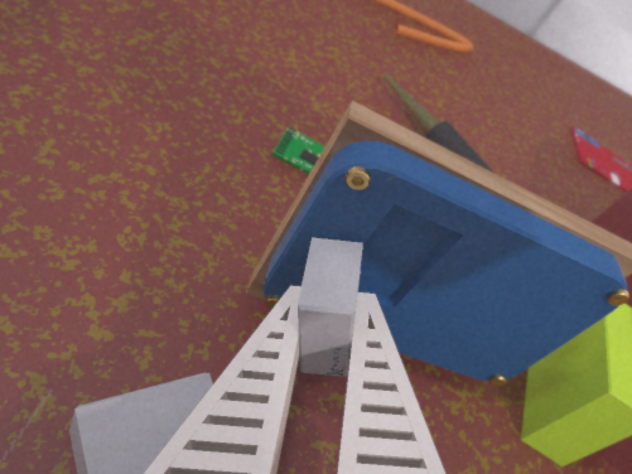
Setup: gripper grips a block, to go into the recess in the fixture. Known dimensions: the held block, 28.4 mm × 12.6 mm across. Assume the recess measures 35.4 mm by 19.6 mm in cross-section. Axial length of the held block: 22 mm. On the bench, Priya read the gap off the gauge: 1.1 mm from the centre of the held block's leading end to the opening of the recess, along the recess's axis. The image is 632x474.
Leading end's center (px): (335, 274)
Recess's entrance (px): (393, 262)
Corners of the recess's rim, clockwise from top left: (394, 204), (463, 235), (392, 308), (331, 285)
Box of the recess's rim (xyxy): [331, 204, 463, 308]
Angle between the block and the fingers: 0 degrees
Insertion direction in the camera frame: [0.03, -0.70, 0.71]
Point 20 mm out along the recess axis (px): (390, 325)
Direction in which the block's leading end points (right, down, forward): [0.03, -0.70, 0.71]
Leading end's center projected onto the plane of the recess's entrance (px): (336, 272)
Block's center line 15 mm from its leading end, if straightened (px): (328, 321)
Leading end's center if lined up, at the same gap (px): (393, 265)

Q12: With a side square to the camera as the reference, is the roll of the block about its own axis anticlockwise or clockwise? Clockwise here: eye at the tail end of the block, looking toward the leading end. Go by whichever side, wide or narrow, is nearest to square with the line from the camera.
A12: Anticlockwise

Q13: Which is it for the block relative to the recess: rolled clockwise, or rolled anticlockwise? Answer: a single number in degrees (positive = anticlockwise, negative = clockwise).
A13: 23

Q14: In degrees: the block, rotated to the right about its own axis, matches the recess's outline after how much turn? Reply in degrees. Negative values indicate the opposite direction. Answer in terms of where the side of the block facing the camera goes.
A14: 23

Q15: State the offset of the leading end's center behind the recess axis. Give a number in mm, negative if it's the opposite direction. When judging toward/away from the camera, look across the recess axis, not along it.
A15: 6.3

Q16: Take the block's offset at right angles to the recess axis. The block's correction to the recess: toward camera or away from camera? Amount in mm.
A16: Toward camera, 6.3 mm.
